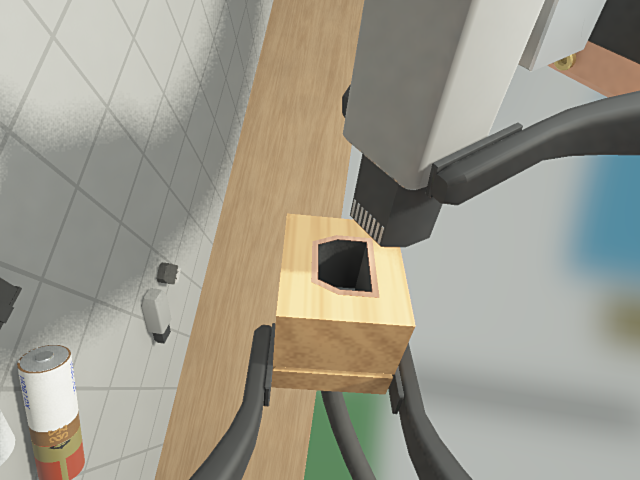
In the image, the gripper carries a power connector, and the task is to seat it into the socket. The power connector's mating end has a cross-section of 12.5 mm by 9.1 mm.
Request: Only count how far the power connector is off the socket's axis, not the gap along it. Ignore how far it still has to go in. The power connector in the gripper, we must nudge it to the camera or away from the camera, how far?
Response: To the camera, 3 mm.
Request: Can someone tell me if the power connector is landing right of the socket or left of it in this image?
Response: It's landing right of it.
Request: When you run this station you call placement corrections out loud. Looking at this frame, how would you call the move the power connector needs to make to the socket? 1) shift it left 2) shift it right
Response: 1
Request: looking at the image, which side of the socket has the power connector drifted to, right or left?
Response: right
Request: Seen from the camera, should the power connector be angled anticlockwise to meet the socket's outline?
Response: No
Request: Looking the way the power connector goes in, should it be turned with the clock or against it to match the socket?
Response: With it
